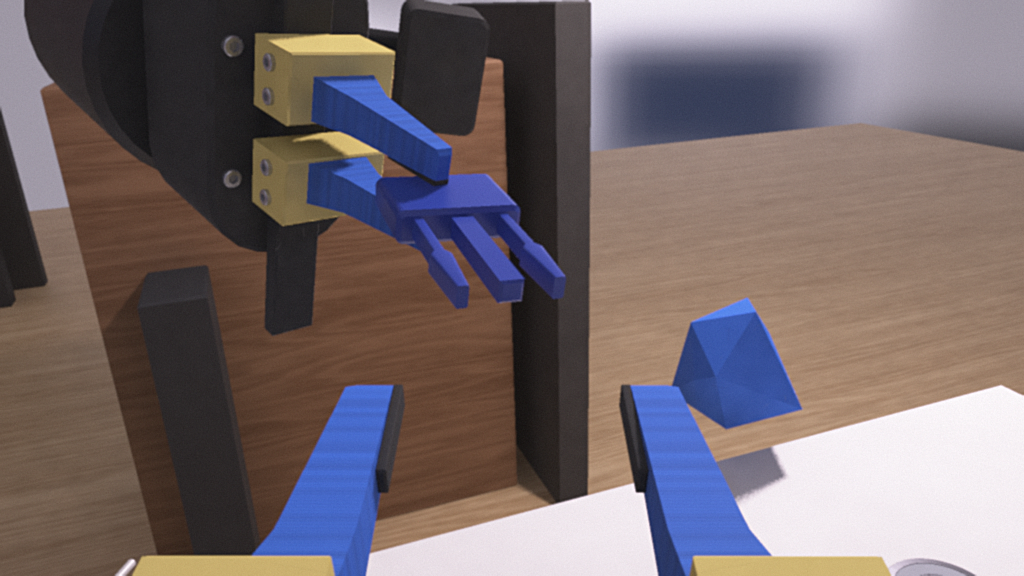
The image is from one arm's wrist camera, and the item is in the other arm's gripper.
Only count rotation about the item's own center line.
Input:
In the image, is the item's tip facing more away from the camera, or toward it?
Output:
toward
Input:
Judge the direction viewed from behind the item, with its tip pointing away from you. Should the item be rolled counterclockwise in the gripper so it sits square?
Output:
yes
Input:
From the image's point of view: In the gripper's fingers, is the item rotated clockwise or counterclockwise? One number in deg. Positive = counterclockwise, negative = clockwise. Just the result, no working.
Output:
4
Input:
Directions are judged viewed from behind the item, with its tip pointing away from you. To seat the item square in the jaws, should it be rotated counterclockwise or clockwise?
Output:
counterclockwise
